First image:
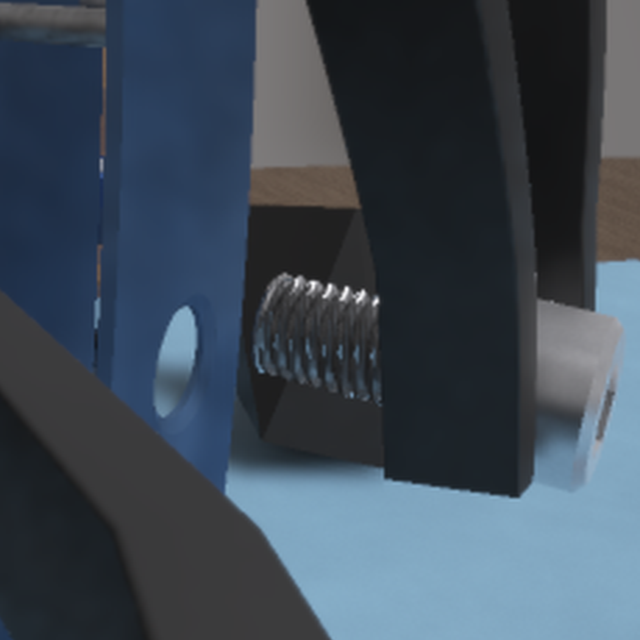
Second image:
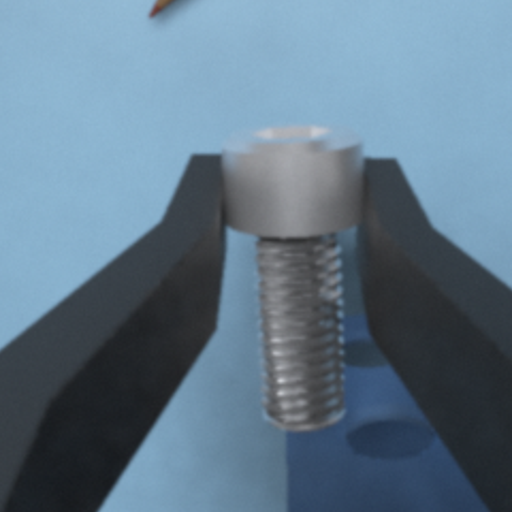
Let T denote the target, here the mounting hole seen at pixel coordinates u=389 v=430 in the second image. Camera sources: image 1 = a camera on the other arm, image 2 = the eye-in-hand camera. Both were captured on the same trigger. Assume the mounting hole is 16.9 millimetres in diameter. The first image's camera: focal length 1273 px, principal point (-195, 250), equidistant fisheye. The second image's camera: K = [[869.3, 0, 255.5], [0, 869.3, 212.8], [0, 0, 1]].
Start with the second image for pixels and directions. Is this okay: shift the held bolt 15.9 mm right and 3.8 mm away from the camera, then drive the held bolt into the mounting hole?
Not yet. Swing the held bolt's back end 2.3° left and 2.0° toward the camera, pivoting on its tip. Then make that move, and guide it straight in.
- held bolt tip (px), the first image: (271, 322)
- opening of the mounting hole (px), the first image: (186, 364)
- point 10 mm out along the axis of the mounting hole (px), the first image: (249, 378)
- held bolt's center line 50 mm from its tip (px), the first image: (584, 402)
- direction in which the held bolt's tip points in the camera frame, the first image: [-0.71, -0.20, 0.67]
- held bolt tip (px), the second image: (303, 413)
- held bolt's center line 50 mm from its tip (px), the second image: (292, 151)
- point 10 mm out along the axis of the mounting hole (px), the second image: (386, 383)
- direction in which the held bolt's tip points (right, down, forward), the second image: [0.05, 0.97, 0.24]
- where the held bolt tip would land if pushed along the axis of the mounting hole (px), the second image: (306, 444)
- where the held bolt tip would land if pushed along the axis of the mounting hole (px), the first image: (232, 314)
